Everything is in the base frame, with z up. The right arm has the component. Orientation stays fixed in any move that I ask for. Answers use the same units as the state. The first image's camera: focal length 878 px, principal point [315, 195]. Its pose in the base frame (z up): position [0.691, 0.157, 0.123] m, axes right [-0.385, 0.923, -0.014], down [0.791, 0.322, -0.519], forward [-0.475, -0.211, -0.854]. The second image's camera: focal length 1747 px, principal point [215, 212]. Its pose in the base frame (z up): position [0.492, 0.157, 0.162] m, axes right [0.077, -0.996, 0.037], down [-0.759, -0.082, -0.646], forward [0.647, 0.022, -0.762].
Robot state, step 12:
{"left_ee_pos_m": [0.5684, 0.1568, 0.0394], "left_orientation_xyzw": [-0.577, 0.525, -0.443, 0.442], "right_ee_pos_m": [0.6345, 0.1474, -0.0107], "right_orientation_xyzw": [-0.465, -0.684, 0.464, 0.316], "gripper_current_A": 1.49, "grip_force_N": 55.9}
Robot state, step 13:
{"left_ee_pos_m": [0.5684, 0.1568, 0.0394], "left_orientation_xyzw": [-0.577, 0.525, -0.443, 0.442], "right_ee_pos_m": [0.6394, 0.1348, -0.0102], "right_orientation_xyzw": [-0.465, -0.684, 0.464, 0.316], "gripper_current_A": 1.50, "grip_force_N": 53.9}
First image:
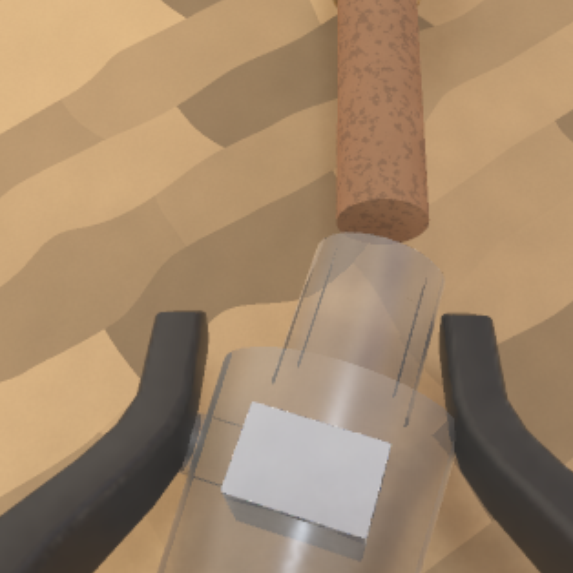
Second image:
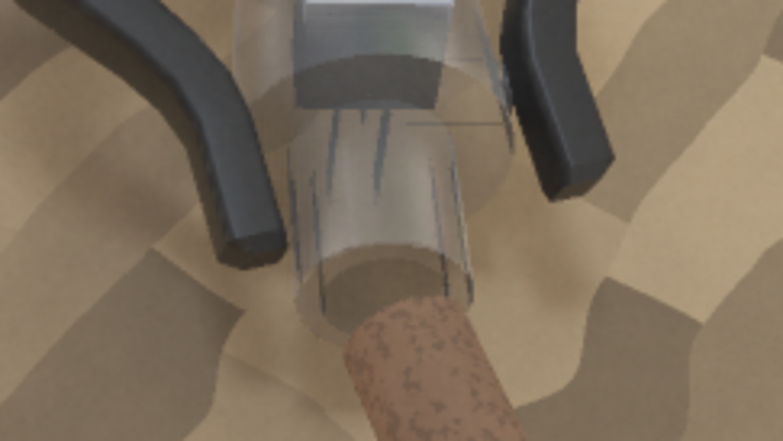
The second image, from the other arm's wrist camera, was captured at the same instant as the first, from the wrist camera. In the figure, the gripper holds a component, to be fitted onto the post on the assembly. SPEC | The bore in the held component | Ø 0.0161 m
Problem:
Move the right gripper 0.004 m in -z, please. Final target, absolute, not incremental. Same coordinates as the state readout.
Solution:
[0.6394, 0.1348, -0.0142]
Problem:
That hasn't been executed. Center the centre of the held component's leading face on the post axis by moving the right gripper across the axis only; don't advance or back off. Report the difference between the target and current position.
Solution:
[-0.0002, 0.0004, 0.0019]
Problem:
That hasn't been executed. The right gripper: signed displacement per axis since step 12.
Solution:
[0.0049, -0.0126, 0.0005]
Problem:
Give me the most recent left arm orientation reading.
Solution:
[-0.577, 0.525, -0.443, 0.442]
